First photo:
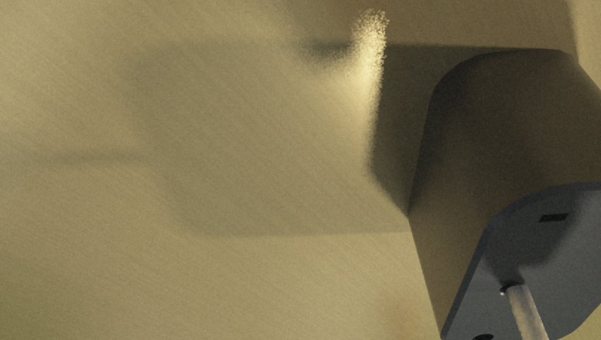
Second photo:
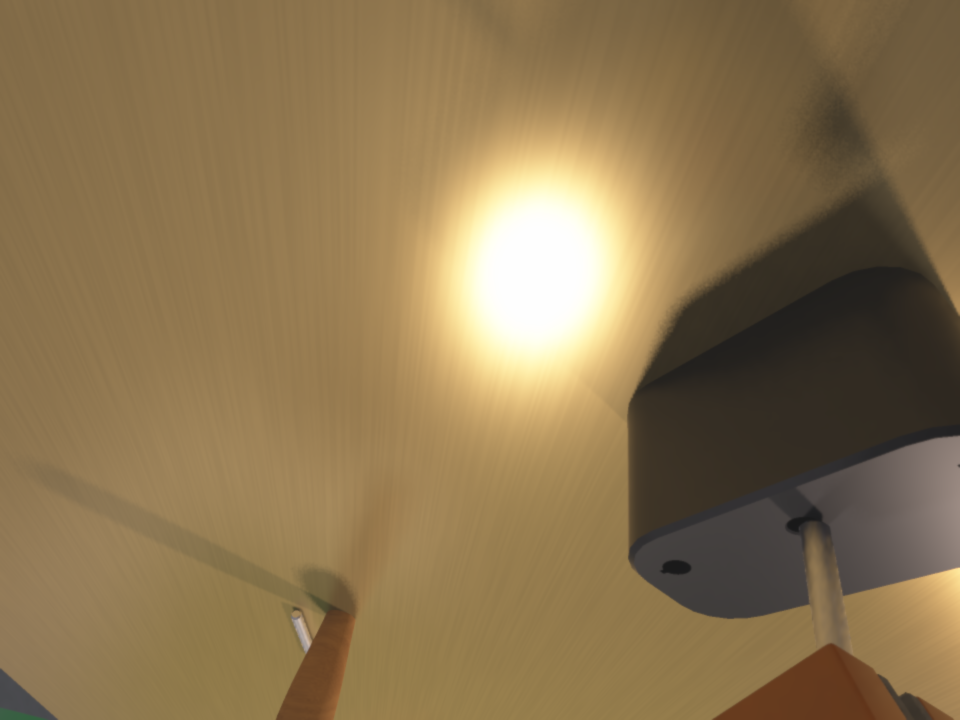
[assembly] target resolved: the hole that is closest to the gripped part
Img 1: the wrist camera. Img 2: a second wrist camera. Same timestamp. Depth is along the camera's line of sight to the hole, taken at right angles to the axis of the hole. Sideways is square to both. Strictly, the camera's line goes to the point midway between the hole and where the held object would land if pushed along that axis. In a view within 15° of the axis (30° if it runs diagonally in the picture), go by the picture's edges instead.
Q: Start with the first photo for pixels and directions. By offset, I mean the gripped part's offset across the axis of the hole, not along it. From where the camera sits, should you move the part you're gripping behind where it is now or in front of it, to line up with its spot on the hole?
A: Behind
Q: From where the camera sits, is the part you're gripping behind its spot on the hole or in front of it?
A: In front
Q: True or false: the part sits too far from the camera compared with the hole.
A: False
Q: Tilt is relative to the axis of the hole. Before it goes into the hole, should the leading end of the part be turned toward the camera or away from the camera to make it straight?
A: away
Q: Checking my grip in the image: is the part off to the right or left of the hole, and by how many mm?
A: Right, 0.8 mm
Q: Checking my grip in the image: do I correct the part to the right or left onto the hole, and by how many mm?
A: Left, 0.8 mm
